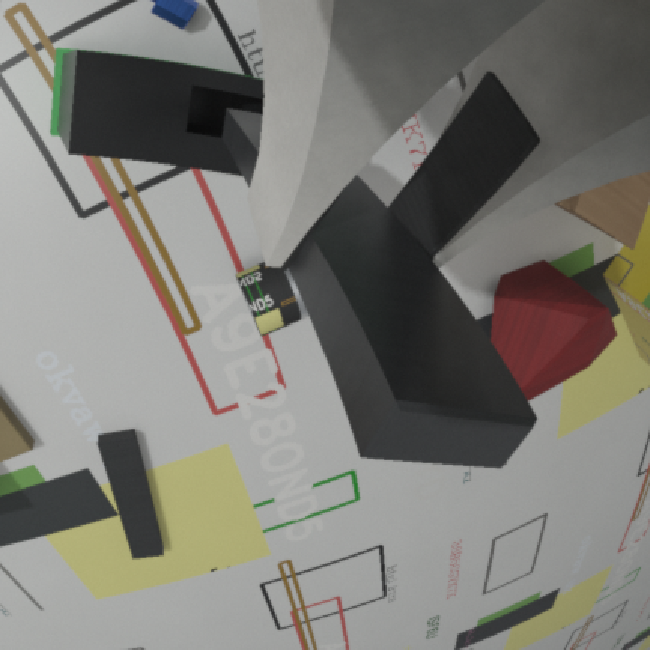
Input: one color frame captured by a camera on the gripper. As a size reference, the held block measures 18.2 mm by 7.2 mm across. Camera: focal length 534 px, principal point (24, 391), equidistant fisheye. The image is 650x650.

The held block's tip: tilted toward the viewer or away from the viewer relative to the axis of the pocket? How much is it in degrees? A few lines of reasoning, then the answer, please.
Tip at (262, 129)
50 mm back along its center line: (338, 229)
If it were straight, that would be at (396, 186)
The difference has a component of 34.2 px toward the viewer
At about 5.43 px/mm, that's 34.2 / 5.43 = 6.3 mm
Its tail end leans asin(6.3 / 50) = 7° that way, so its tip points away from the viewer
Final answer: 7° away
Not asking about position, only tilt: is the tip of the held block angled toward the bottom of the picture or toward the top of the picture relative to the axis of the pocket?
Up
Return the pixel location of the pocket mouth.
(232, 116)
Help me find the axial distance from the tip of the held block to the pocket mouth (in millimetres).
19.7
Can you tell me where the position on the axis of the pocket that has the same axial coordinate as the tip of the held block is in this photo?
(263, 127)
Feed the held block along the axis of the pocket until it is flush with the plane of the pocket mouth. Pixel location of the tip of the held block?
(231, 118)
